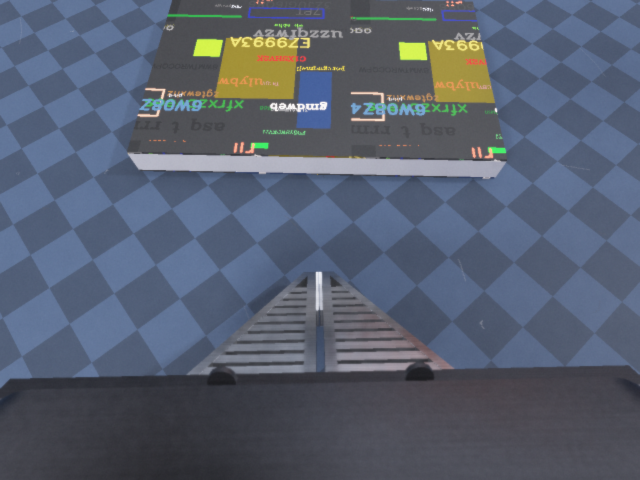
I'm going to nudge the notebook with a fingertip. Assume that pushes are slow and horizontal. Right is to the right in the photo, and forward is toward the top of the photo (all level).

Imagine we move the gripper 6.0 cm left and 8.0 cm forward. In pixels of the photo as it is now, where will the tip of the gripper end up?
(173, 96)

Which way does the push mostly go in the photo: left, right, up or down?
up

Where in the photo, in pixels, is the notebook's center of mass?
(319, 79)

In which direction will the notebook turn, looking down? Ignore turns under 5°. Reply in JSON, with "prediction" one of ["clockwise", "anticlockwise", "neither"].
{"prediction": "clockwise"}

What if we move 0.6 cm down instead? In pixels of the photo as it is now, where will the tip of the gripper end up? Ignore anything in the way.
(318, 285)
